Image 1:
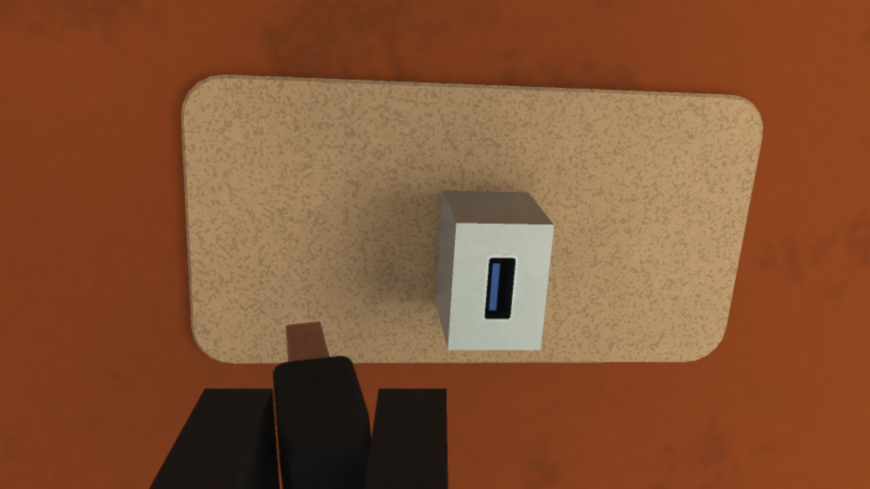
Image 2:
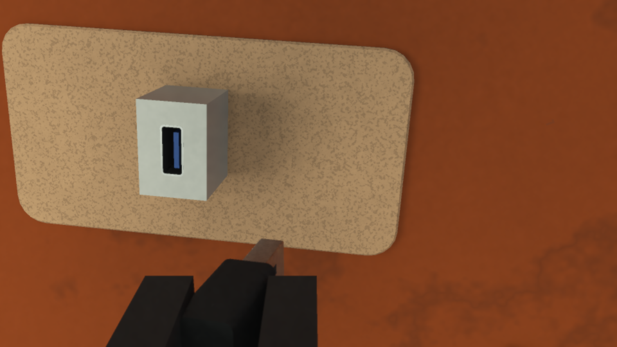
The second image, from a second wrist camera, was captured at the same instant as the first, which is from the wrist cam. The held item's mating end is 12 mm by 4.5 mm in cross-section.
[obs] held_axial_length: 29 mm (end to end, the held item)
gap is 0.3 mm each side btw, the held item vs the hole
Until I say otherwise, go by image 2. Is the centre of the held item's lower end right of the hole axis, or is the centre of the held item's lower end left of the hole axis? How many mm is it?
Right, 34 mm
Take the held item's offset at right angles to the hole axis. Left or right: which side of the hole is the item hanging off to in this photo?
right
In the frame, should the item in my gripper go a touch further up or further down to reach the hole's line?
up
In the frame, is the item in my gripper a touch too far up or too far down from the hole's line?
down
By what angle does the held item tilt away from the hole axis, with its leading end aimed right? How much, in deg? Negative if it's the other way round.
8
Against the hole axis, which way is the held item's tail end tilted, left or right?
Left
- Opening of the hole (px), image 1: [499, 288]
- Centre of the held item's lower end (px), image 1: [305, 363]
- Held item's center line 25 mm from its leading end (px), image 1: [329, 479]
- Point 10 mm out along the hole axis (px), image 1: [510, 310]
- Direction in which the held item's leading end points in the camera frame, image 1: [-0.25, -0.35, 0.91]
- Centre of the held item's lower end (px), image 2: [272, 268]
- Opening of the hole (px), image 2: [171, 150]
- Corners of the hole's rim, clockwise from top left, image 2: [161, 126], [181, 128], [181, 174], [162, 173]
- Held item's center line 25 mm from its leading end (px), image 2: [219, 343]
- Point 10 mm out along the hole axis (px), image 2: [157, 162]
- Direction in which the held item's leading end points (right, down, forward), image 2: [0.25, -0.28, 0.93]
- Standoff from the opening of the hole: 44 mm
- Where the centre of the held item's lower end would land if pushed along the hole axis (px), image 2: [303, 190]
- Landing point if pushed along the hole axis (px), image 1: [315, 249]
